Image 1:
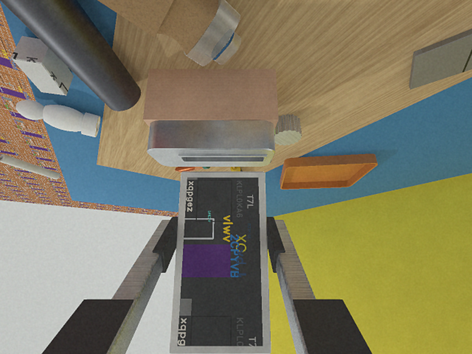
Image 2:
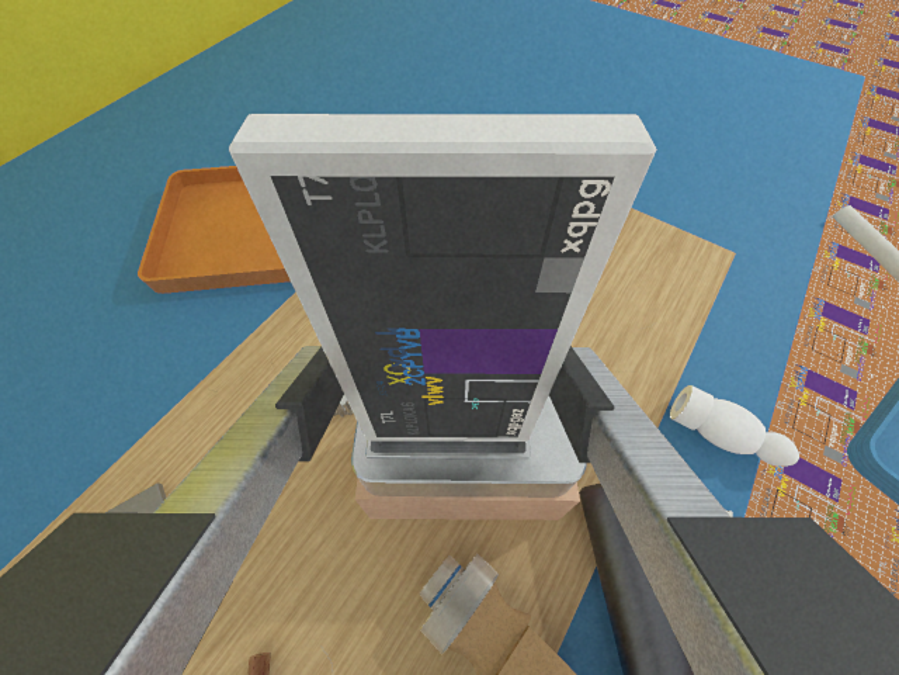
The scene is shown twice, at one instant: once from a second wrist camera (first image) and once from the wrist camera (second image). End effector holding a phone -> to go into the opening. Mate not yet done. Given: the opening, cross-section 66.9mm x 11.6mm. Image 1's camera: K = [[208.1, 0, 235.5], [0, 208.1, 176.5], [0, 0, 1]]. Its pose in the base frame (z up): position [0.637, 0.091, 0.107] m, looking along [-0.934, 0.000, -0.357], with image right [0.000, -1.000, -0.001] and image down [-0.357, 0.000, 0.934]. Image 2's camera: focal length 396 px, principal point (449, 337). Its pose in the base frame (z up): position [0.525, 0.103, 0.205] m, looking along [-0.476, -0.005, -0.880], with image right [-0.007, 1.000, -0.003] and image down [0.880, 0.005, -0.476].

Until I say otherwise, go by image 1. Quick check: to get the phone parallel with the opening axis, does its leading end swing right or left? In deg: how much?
0°
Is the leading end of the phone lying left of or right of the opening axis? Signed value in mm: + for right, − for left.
0
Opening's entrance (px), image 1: (223, 159)
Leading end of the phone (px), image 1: (223, 172)
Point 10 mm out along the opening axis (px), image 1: (222, 171)
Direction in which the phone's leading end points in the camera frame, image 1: [0.00, -0.97, 0.24]
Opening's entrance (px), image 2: (448, 439)
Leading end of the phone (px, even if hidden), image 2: (447, 429)
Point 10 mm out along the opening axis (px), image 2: (448, 430)
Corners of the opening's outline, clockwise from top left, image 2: (372, 426), (524, 427), (526, 453), (369, 452)
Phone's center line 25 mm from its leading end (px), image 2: (446, 402)
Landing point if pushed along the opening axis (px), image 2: (447, 439)
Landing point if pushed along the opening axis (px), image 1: (223, 159)
